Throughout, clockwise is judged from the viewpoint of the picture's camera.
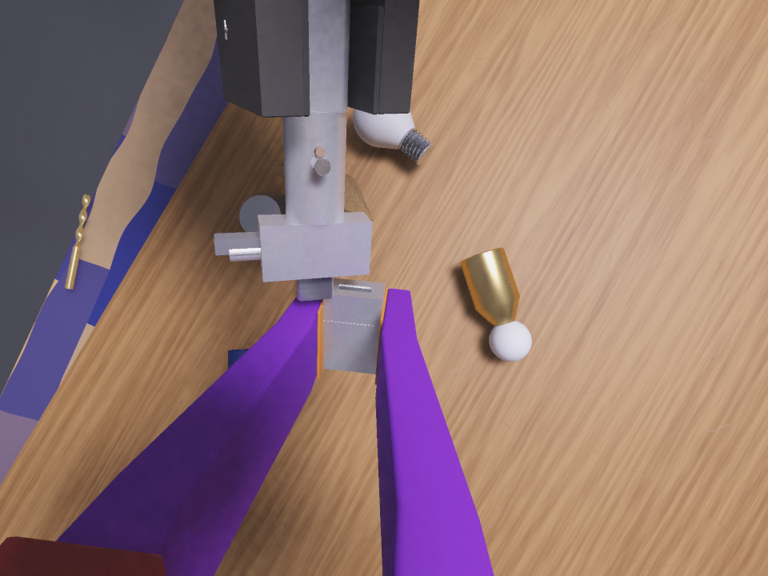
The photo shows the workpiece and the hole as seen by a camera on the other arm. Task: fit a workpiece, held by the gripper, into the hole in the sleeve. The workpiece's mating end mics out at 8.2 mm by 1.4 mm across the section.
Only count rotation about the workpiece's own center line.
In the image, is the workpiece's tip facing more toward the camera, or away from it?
away

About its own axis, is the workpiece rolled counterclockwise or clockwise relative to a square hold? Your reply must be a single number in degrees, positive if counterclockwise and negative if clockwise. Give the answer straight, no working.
-16

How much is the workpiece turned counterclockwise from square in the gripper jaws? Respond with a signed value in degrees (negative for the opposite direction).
-16
